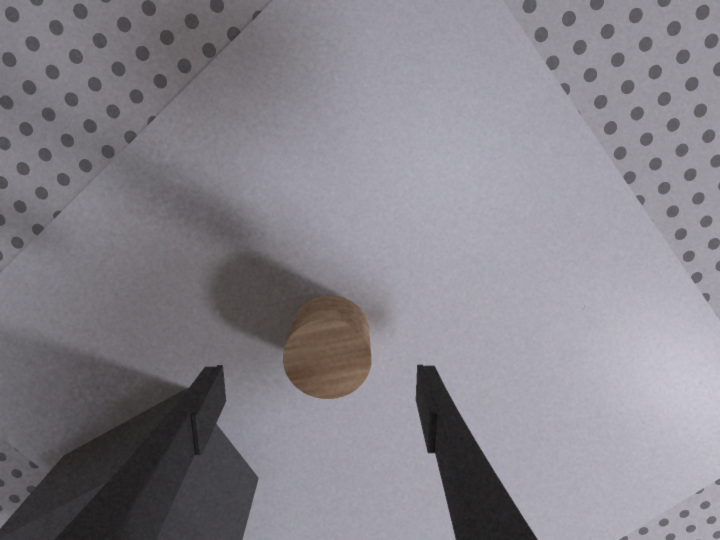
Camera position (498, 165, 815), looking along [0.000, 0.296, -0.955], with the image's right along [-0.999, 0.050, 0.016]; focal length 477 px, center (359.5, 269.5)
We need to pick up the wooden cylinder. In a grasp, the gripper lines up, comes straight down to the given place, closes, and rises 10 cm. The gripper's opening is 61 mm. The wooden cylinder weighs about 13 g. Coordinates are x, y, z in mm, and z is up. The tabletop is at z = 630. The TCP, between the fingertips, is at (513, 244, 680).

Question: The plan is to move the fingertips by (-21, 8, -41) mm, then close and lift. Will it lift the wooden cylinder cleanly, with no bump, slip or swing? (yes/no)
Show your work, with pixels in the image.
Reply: Open fingertips: (305, 343) and (455, 343)
Their height above the table: 9 mm
Way in: a finger hits the wooden cylinder at (300, 378).
Answer: no
